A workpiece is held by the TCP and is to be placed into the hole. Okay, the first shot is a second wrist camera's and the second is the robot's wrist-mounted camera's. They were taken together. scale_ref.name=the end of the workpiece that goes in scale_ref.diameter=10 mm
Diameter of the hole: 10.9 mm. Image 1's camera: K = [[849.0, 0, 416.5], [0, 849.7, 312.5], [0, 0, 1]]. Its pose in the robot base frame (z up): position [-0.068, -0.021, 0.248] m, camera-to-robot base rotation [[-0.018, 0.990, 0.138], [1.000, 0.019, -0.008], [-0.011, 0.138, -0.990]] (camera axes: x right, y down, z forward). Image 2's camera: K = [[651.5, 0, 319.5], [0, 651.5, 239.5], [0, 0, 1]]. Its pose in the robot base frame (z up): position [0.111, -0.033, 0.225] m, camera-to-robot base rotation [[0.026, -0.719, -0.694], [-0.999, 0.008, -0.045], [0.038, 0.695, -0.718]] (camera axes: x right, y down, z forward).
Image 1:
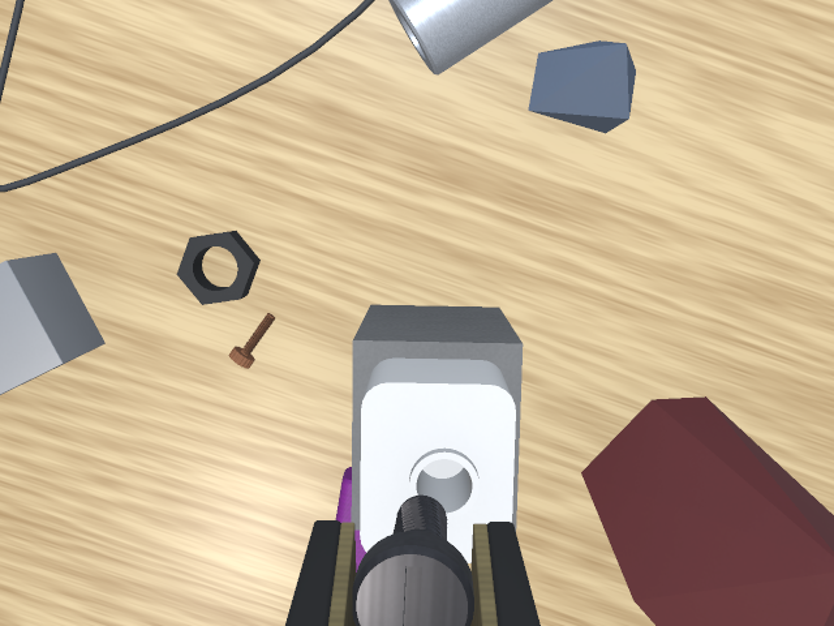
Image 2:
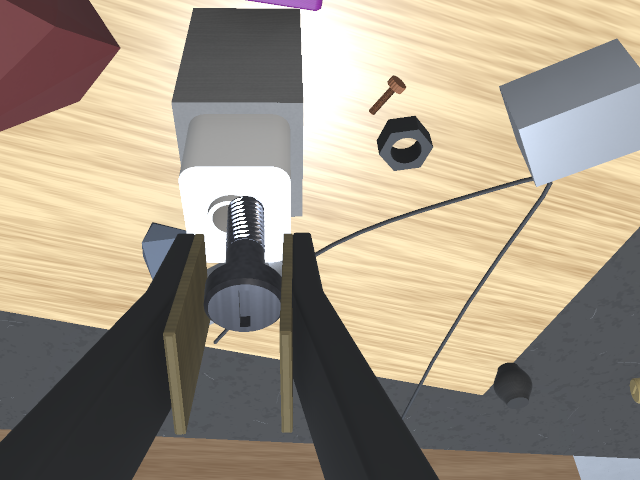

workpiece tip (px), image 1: [421, 518]
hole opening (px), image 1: [444, 486]
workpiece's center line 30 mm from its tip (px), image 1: [413, 590]
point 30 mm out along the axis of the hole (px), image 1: [448, 550]
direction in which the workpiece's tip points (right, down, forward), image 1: [0.05, -0.14, 0.99]
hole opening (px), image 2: [232, 219]
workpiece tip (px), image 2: [245, 208]
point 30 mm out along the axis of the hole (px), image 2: [224, 301]
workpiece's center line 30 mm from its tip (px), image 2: [244, 291]
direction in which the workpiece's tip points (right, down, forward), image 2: [-0.07, -0.69, 0.72]
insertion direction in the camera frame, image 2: [-0.04, -0.69, 0.72]
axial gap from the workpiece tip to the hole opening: 2.2 mm
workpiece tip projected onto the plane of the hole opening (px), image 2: [246, 203]
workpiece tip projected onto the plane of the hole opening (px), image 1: [421, 514]
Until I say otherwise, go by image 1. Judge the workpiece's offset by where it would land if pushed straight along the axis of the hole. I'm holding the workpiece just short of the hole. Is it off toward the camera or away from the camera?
It's off away from the camera.
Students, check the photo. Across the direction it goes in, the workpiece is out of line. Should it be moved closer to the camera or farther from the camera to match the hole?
Closer
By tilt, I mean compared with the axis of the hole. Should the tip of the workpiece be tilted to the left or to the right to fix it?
The tip should be tilted to the left.
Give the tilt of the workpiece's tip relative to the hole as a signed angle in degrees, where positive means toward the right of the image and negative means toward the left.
+2°
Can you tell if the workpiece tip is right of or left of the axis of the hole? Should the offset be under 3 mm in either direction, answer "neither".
left
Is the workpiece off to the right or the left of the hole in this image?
The left
